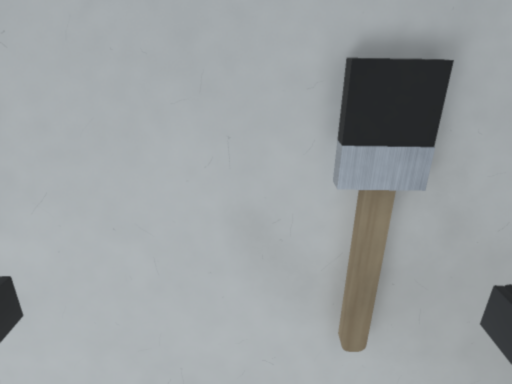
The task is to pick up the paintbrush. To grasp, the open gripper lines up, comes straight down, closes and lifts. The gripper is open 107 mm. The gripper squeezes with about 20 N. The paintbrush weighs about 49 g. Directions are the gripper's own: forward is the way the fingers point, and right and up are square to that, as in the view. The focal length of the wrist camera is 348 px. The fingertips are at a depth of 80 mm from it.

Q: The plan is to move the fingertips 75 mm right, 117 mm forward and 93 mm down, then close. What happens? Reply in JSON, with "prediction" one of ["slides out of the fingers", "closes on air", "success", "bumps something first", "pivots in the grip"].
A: {"prediction": "closes on air"}

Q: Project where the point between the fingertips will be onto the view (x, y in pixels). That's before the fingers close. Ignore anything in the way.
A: [368, 292]
